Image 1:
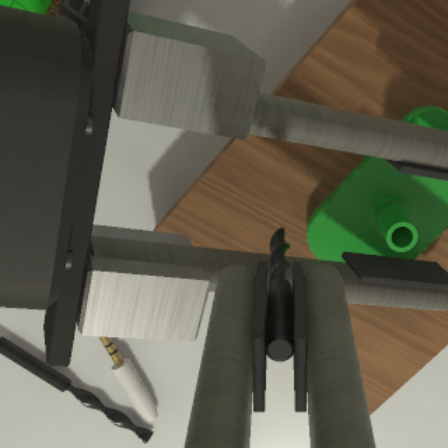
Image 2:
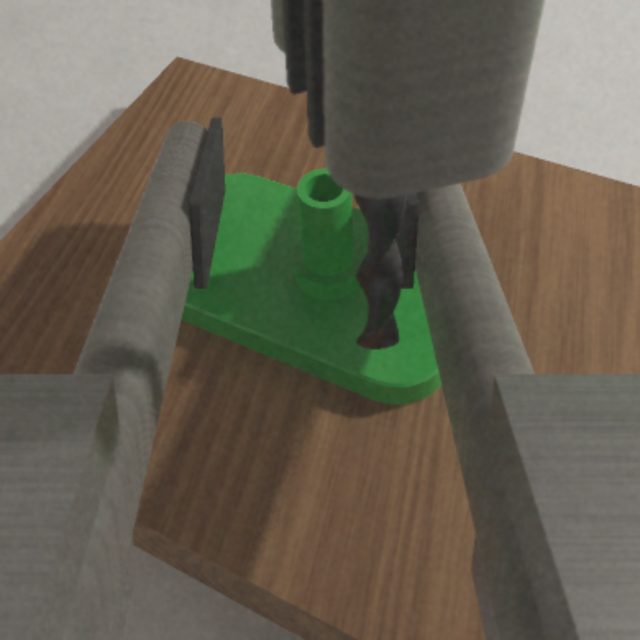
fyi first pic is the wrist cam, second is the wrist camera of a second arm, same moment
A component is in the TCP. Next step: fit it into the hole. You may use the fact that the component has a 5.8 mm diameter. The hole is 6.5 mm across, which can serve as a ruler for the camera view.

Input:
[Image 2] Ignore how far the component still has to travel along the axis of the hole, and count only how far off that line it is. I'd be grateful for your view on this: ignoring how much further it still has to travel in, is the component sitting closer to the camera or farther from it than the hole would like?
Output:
closer
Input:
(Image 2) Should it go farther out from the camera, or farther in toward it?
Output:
Farther out from the camera, 35.7 mm.
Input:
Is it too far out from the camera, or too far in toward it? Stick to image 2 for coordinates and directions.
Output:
Too far in toward the camera, 35.7 mm.
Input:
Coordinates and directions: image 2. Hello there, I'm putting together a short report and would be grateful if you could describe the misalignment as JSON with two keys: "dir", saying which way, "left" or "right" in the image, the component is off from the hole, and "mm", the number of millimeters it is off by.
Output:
{"dir": "right", "mm": 7.2}
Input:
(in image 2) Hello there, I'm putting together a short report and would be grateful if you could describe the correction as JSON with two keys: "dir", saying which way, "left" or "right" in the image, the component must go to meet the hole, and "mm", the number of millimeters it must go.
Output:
{"dir": "left", "mm": 7.2}
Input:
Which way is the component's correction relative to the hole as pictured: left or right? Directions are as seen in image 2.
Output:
Left
